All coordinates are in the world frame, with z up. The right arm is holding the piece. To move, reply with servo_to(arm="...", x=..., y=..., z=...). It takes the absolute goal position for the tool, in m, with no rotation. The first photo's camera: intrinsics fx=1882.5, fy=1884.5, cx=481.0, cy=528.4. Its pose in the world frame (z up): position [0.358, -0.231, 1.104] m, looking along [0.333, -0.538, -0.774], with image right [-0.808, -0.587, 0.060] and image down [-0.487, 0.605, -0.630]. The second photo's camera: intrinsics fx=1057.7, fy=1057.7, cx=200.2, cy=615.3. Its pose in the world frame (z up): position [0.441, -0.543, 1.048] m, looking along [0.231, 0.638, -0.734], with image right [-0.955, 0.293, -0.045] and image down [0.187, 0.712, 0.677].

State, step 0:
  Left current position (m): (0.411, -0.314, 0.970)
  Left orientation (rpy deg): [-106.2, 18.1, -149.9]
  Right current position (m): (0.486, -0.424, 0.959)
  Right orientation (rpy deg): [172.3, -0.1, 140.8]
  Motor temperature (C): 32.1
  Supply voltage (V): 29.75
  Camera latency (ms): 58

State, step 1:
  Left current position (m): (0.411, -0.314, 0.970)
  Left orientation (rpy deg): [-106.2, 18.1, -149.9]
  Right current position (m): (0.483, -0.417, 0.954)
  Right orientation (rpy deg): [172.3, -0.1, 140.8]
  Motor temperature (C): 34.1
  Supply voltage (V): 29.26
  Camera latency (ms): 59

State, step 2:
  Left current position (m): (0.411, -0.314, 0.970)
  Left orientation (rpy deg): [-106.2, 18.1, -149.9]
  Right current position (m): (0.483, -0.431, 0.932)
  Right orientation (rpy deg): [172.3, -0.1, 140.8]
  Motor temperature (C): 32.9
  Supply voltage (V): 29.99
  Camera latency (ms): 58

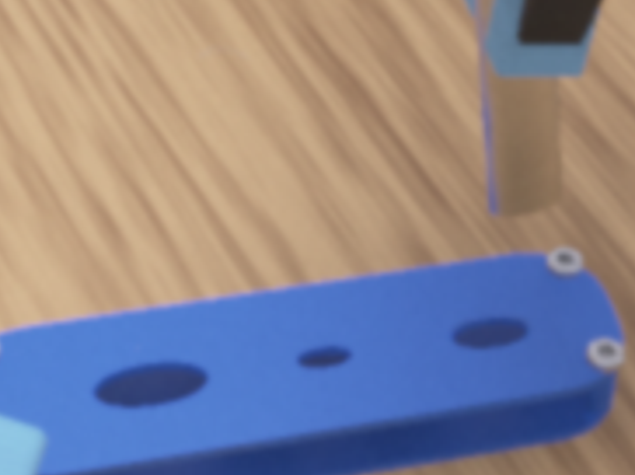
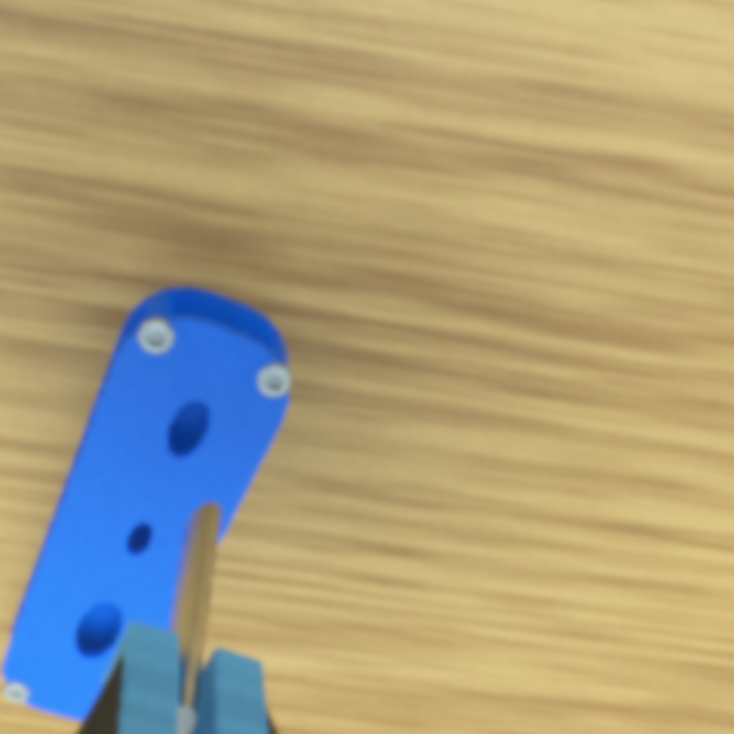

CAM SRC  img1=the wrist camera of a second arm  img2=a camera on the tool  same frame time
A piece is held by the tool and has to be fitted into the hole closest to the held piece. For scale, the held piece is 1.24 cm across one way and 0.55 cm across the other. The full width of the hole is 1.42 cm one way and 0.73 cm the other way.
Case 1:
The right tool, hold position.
servo_to(arm="right", x=0.483, y=-0.431, z=0.932)
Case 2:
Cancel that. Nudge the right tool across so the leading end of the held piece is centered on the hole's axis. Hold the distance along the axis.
servo_to(arm="right", x=0.487, y=-0.431, z=0.932)
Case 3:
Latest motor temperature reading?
32.9 C
